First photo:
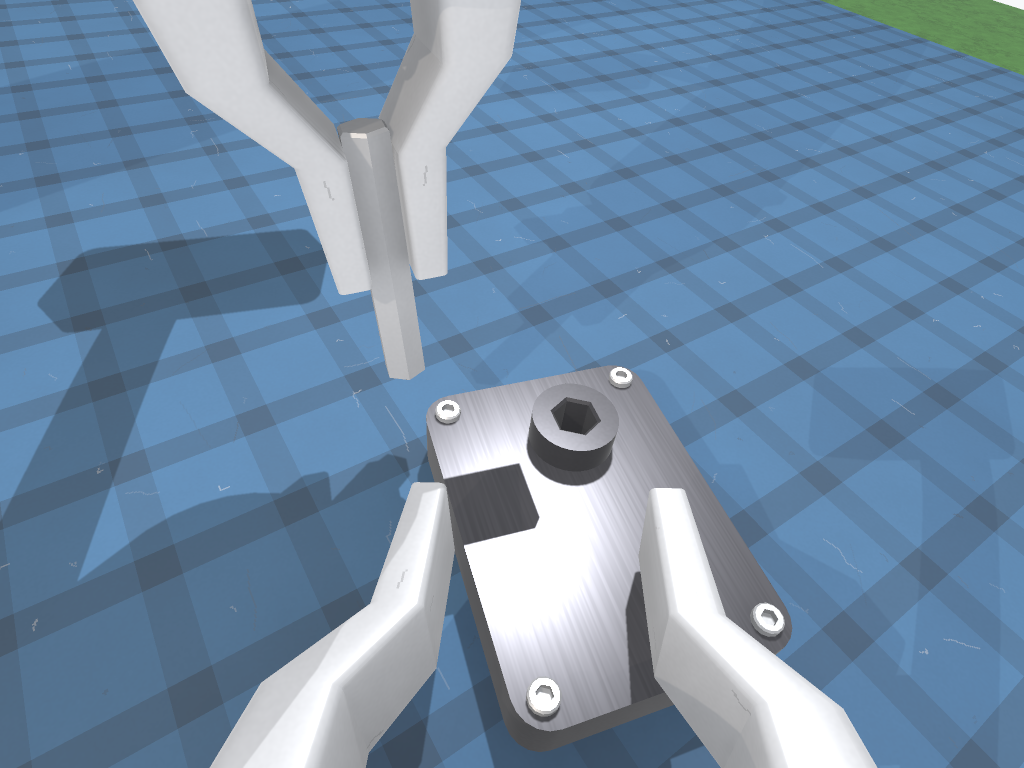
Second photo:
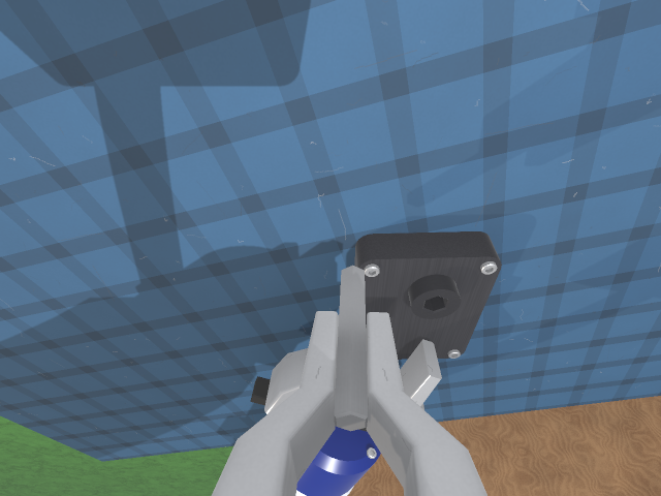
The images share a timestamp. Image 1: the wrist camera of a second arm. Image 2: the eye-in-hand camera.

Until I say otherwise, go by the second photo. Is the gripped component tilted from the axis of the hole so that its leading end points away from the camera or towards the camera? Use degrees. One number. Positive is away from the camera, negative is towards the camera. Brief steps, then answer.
If it were straight, the gripped component would be seen about 49° from end-on
It's seen about 42° from end-on
Its rear end leans 49 - 42 = 7° towards the camera, so its leading end points away from the camera
So: 7

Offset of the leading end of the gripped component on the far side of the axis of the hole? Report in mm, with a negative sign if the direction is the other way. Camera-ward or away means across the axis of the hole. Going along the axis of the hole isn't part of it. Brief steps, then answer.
The second photo: leading end at (352, 274), hole at (435, 304)
The first photo: leading end at (405, 369), hole at (575, 415)
Let g be the gap along the axis, d the offset away from the second photo's camera, and s the offset to the right in the second photo
s ≈ -28.8 mm
In the second photo it looks -16.7 mm out along the axis: 0.82 g + 0.57 d + 0.06 s = -16.7
In the first photo it looks 1.0 mm out along the axis: 0.66 g - 0.53 d + 0.53 s = 1.0
Solving: g = 1.6 mm, d = -28.6 mm
So: -28.6

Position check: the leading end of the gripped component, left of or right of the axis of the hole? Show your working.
Leading end at (352, 274), hole at (435, 304)
Gap along the axis ≈ 1.7 mm
Pushed straight in, it lands at (352, 270)
Its miss has a component of 76.0 px left
Scale that way ≈ 2.64 px/mm
Offset = 76.0 / 2.64 = 28.8 mm
So: Left
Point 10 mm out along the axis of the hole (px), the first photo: (583, 385)
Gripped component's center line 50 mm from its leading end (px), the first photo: (367, 153)
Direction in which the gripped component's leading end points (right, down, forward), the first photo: [0.02, 0.74, 0.67]
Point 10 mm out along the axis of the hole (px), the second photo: (441, 325)
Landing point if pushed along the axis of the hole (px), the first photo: (406, 374)
